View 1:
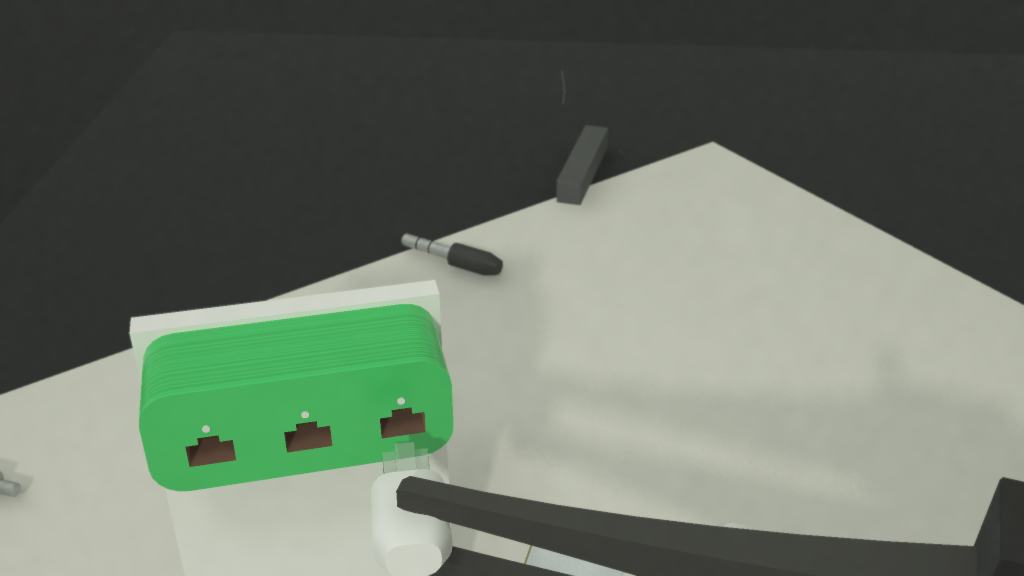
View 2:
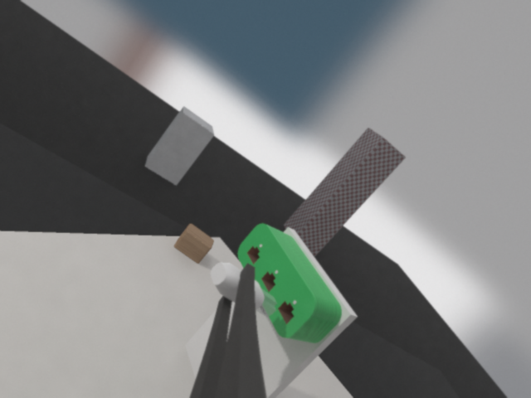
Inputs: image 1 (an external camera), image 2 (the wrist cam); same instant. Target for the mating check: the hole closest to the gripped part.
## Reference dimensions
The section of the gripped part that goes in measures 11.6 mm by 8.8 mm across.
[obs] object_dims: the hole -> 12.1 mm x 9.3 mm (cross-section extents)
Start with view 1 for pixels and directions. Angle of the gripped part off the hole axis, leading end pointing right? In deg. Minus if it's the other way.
4

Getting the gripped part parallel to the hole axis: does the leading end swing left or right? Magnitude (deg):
Left, 4°

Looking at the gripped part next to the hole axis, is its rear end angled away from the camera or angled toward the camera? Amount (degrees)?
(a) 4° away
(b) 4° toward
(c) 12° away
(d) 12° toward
d

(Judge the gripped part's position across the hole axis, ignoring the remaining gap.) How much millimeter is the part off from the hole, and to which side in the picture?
1 mm to the left
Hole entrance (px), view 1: [403, 425]
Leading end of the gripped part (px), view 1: [405, 461]
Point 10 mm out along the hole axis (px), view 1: [408, 449]
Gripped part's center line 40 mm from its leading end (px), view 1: [412, 548]
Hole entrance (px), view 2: [285, 312]
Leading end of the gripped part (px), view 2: [268, 306]
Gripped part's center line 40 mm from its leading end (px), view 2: [224, 277]
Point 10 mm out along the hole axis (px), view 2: [274, 309]
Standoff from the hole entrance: 14 mm
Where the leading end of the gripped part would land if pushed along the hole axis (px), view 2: [284, 310]
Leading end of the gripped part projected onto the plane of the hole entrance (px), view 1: [398, 426]
